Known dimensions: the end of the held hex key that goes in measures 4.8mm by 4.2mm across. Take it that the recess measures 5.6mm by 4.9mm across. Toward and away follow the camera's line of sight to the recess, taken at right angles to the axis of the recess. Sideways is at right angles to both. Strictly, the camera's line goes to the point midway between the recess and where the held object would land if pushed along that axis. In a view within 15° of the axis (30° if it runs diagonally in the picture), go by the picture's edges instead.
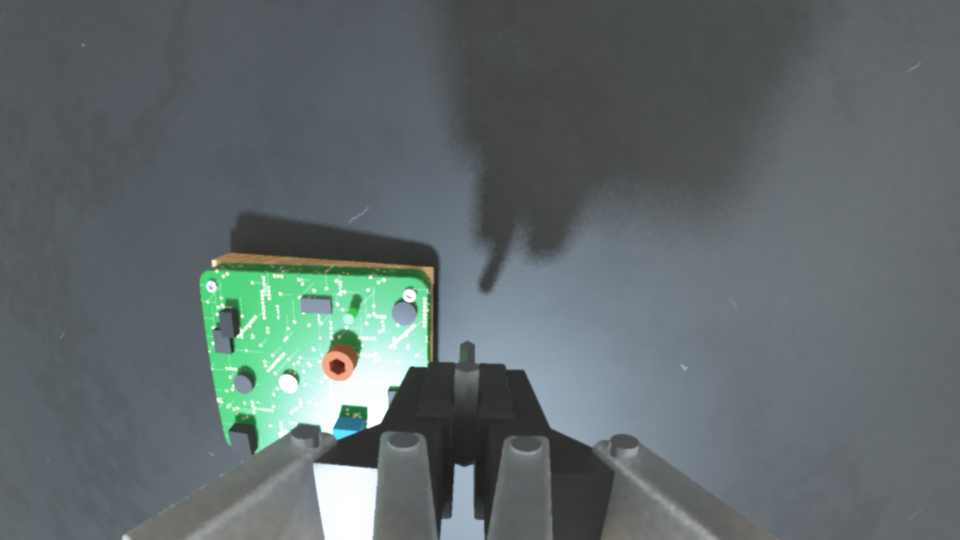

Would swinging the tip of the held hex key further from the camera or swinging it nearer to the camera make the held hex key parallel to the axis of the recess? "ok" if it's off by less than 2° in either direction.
ok
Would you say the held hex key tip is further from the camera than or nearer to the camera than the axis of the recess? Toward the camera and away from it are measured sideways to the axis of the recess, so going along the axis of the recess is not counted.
Nearer
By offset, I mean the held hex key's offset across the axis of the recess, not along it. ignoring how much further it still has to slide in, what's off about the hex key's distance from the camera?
it's too close
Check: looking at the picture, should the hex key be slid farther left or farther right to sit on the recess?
Farther left
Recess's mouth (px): x=337, y=366
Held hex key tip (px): x=467, y=347
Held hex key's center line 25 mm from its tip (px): x=466, y=388
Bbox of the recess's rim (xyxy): [329, 358, 345, 374]
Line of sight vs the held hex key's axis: 22.8°
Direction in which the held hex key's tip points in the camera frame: [-0.01, -0.23, 0.97]
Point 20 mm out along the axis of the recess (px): x=318, y=397
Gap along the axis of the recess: 3 mm
